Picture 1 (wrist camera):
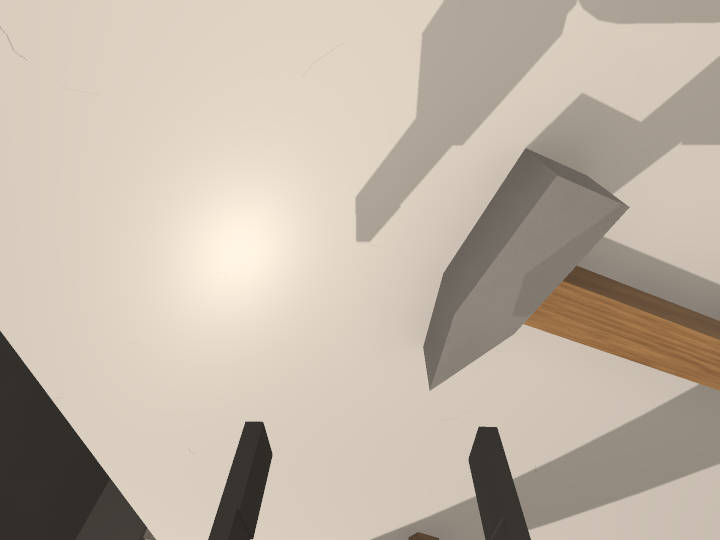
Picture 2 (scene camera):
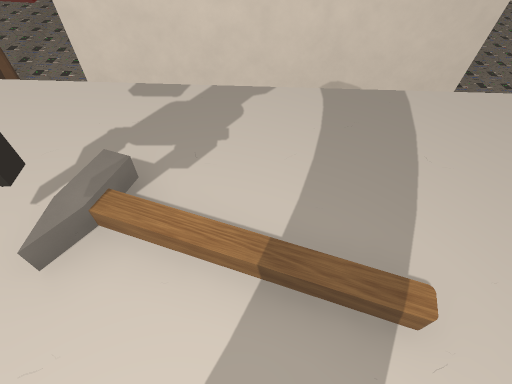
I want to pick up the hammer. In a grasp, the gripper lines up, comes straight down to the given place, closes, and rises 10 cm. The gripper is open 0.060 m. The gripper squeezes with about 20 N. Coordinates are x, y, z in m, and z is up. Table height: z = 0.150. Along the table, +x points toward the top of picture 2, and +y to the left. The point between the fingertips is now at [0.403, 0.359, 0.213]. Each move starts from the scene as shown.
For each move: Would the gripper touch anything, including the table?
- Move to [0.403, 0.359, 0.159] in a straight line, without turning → Yes
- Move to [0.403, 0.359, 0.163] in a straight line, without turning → Yes
